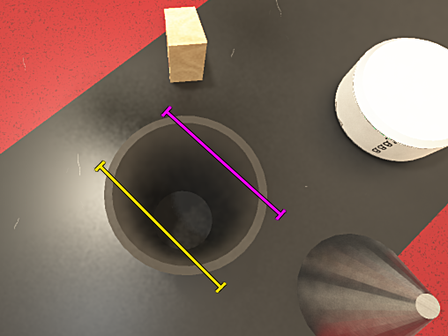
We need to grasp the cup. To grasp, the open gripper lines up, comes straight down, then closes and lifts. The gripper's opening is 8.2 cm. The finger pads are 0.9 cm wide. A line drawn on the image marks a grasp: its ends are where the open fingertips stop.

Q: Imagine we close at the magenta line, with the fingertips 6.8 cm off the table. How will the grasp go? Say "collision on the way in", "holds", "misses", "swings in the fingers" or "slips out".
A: slips out
